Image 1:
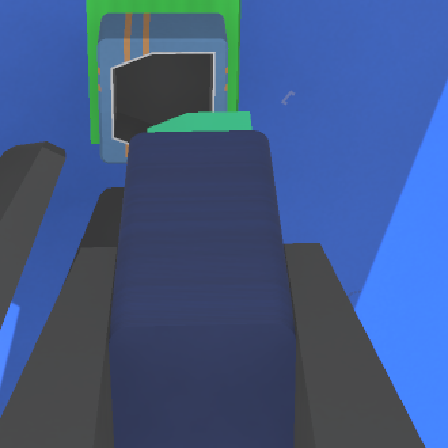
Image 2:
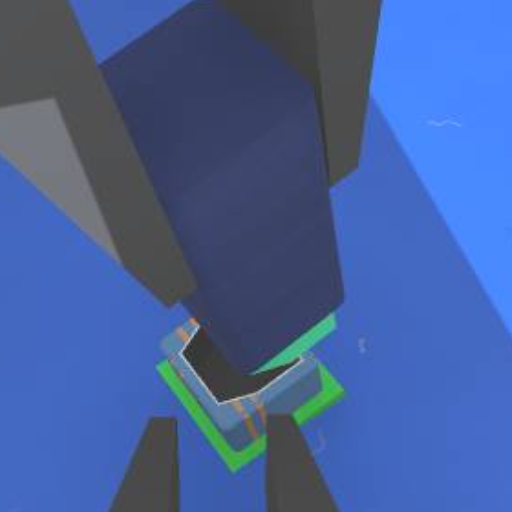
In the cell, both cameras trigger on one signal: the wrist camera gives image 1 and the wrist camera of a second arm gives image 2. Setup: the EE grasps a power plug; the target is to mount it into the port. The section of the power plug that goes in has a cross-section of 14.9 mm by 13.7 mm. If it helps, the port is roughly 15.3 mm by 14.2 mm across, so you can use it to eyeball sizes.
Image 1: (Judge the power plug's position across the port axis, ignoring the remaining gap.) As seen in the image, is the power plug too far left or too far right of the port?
Too far right
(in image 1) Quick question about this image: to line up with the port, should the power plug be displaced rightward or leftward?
It should be displaced leftward.
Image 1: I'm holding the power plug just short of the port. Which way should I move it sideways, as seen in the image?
Left.
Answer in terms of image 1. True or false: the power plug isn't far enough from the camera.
False
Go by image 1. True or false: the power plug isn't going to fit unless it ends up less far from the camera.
True
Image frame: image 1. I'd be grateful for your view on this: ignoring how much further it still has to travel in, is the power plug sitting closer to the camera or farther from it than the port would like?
farther
